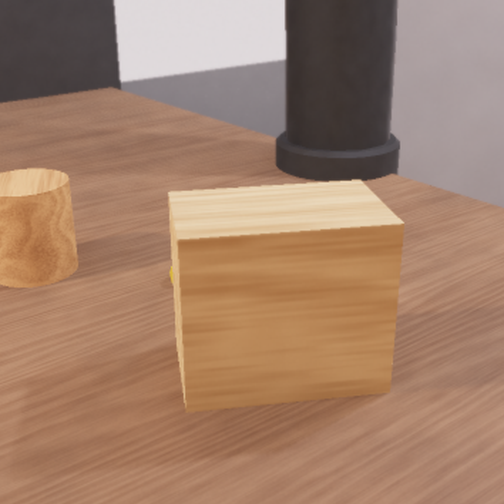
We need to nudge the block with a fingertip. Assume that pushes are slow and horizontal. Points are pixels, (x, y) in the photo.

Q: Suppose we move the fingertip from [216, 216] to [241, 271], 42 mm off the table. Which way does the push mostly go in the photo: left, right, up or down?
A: down

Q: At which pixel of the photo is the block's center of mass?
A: [277, 290]

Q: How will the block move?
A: It slides, and turns counterclockwise by about 35° (seen from above).
